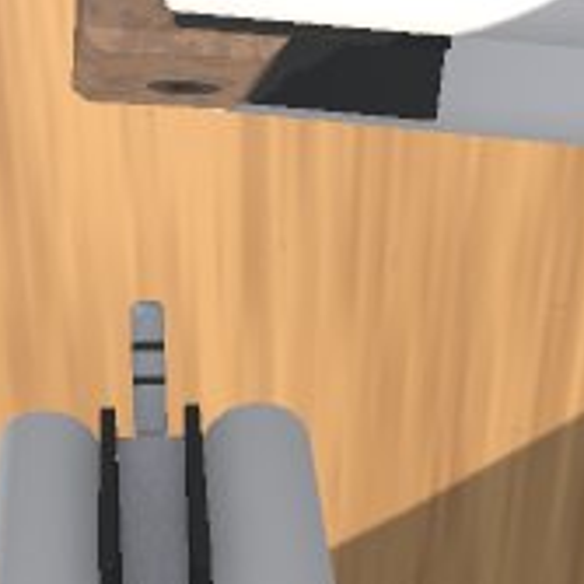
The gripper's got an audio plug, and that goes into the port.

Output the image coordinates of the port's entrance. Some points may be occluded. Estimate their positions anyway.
[184, 87]
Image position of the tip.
[146, 302]
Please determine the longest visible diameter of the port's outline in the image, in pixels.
36 px
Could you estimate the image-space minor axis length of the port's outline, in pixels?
7 px
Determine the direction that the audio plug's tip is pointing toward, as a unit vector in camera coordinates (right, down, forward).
[-0.03, -1.00, 0.00]
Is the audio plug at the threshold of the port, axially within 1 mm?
no
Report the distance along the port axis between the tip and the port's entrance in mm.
24.0 mm
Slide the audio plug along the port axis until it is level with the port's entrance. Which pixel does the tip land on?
[156, 70]
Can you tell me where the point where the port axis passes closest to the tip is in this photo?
[174, 309]
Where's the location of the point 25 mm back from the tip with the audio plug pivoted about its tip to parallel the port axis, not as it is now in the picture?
[136, 542]
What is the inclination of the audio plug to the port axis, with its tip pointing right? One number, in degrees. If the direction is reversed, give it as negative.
-4
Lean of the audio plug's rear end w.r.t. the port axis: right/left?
right
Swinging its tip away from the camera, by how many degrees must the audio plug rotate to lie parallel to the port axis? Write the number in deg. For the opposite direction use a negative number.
-2
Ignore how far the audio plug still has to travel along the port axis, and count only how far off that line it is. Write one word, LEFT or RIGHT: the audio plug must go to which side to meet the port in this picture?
RIGHT
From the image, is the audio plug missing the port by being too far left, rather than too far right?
Yes
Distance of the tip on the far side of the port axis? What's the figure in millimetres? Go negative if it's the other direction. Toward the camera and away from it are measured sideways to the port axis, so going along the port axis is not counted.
-9.0
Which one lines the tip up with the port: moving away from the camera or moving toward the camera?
away
